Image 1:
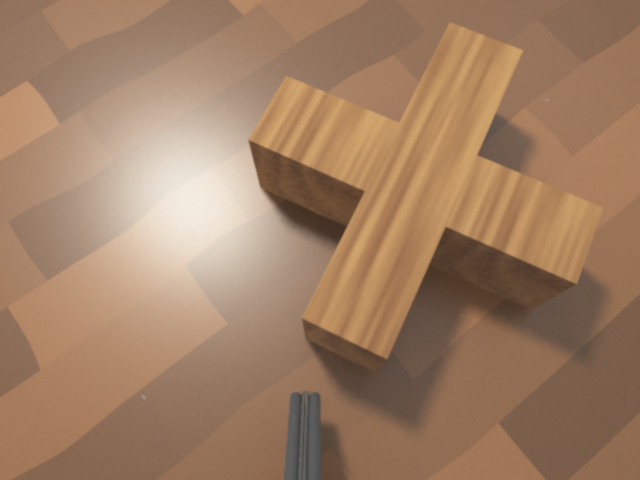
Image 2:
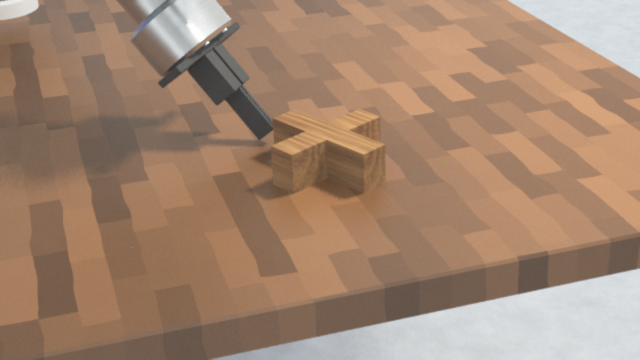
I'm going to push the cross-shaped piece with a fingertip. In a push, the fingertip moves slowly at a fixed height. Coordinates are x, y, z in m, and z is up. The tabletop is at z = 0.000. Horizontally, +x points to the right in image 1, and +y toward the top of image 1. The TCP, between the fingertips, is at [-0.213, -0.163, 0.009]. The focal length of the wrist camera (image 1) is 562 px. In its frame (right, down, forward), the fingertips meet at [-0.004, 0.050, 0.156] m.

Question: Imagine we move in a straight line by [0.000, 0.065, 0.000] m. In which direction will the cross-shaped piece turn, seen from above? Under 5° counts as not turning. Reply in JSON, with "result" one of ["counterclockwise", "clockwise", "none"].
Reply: {"result": "clockwise"}

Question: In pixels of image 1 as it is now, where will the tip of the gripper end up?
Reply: [308, 202]

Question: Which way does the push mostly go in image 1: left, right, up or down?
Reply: up

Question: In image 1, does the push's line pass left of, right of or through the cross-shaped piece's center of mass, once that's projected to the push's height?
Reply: Left of it

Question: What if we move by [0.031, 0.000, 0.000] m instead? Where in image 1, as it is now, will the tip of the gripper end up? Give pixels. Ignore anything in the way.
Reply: [419, 419]

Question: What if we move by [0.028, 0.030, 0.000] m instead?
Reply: [402, 311]
